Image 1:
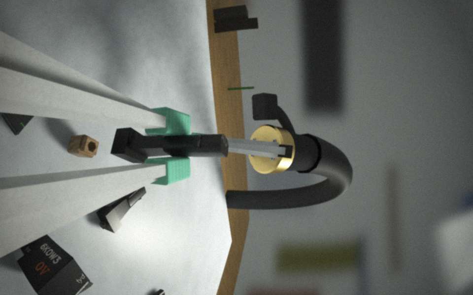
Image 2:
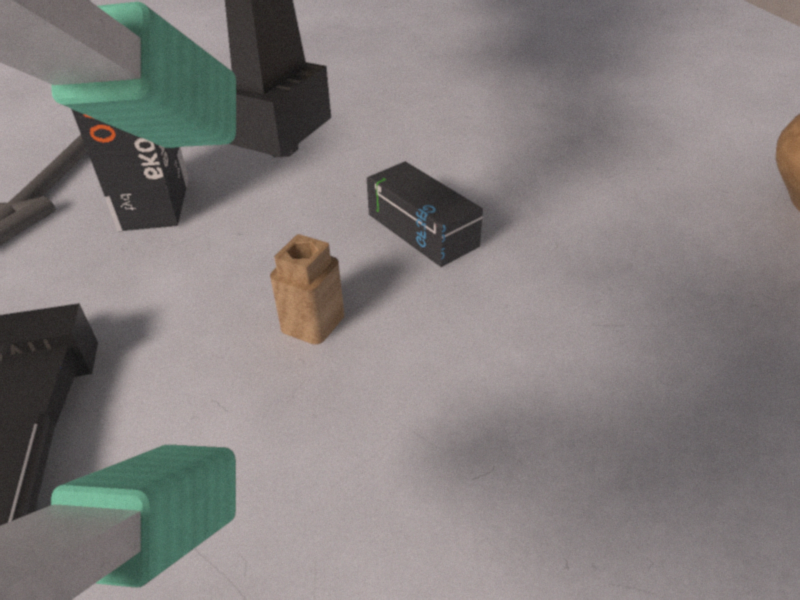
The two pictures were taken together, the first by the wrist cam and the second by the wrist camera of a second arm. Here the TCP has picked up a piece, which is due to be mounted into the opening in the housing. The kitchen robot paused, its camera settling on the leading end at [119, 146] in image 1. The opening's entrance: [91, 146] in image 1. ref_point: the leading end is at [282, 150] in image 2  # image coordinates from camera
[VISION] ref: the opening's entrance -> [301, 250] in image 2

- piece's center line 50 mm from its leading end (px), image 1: [189, 146]
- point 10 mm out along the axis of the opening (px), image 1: [99, 146]
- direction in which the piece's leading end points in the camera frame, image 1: [-0.98, 0.00, 0.20]
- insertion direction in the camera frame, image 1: [-0.98, 0.00, 0.20]
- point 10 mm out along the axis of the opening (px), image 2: [297, 218]
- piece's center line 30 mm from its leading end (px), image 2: [261, 13]
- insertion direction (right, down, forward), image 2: [0.02, 0.75, 0.66]
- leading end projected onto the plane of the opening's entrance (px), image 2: [298, 254]
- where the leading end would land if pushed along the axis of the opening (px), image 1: [93, 146]

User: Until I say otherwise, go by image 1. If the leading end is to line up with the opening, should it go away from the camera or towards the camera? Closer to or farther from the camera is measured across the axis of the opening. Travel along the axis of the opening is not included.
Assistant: towards

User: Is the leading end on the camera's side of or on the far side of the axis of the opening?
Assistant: far side
